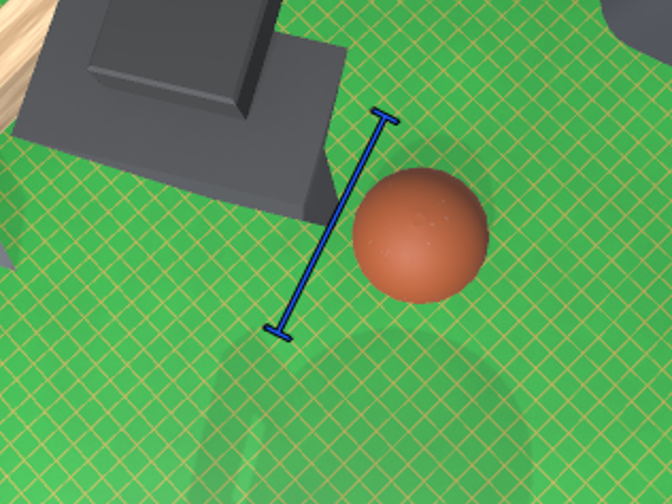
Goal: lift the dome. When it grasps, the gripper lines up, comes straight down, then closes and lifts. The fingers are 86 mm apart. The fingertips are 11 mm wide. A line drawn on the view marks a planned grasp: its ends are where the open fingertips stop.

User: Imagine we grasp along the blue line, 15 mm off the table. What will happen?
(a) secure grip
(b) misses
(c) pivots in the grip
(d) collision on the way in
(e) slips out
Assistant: b
